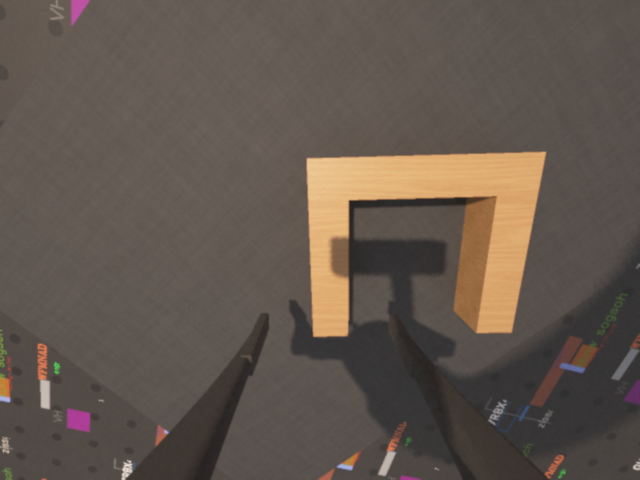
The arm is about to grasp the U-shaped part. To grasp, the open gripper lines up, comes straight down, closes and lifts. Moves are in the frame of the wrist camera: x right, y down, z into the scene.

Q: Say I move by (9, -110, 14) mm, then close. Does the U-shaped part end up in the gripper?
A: No

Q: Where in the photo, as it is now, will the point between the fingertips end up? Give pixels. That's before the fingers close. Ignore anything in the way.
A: (341, 159)

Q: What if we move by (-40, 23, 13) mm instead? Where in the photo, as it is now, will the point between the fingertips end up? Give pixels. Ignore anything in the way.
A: (271, 348)

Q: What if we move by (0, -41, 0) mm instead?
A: (328, 258)

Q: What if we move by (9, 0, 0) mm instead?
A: (342, 321)

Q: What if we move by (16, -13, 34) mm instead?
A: (347, 290)

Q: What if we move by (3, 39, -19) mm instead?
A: (335, 402)

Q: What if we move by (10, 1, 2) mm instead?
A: (344, 322)
